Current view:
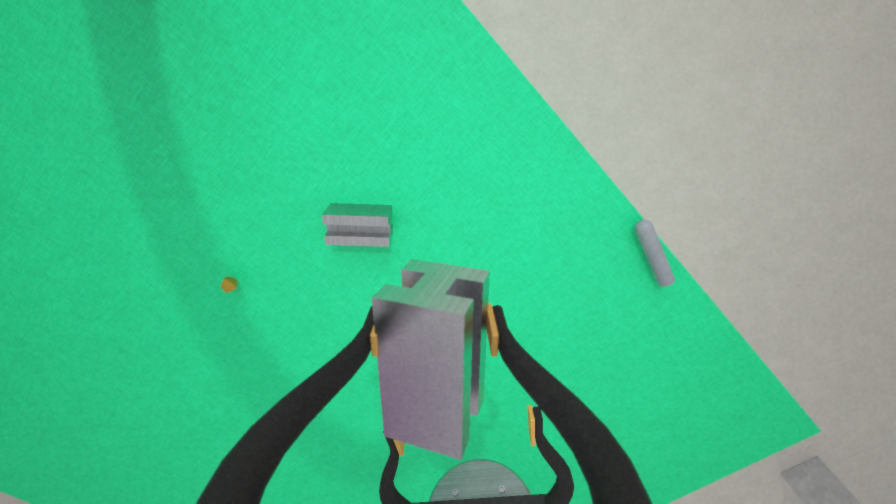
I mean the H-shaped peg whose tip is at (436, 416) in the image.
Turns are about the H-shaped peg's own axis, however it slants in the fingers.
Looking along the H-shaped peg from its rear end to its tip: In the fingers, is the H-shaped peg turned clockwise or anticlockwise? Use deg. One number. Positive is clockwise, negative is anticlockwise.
20

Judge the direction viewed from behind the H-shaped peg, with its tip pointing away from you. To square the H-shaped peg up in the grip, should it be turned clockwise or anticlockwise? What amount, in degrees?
Anticlockwise, 20°

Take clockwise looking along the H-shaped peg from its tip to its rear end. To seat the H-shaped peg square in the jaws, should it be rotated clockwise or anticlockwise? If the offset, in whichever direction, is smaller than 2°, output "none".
Clockwise

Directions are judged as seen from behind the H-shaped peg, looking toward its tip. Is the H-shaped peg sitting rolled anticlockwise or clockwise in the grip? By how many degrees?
Clockwise, 20°
